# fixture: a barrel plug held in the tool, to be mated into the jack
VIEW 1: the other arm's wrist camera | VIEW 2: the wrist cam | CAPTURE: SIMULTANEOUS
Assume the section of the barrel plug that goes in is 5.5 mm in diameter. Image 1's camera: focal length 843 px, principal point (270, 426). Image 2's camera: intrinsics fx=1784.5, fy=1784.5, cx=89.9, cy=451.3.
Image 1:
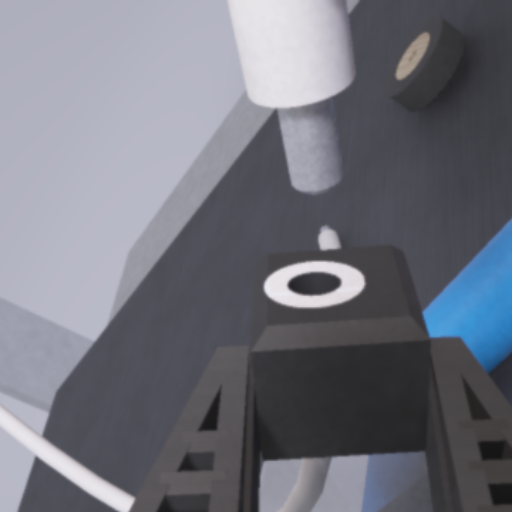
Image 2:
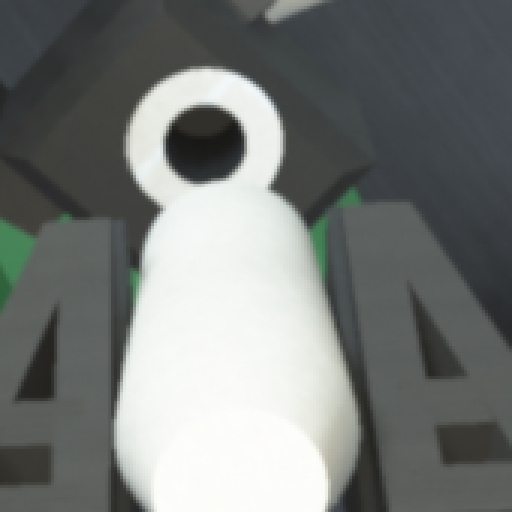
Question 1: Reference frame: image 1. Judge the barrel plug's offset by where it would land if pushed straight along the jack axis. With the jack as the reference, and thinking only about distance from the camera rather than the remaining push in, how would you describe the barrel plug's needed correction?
Closer to the camera
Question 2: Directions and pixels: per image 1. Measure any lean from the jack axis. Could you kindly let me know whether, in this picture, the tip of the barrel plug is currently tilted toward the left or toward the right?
The tip is tilted toward the right.
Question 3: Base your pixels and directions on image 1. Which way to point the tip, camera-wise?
Toward the camera.
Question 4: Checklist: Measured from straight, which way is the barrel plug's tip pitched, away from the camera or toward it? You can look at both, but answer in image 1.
The tip is pitched 8° away from the camera.
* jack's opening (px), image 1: (314, 283)
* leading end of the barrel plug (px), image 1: (318, 185)
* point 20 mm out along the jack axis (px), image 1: (304, 95)
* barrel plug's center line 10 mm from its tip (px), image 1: (302, 92)
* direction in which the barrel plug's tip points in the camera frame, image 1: [0.19, 0.71, 0.68]
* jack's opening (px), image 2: (204, 145)
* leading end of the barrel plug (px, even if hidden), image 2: (226, 230)
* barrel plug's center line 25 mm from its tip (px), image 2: (231, 323)
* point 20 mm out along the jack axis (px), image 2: (211, 252)
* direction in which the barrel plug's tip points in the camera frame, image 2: [0.06, -0.32, 0.95]
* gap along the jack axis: 10.1 mm
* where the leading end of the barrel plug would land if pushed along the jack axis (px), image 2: (222, 178)
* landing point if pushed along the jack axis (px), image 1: (322, 272)
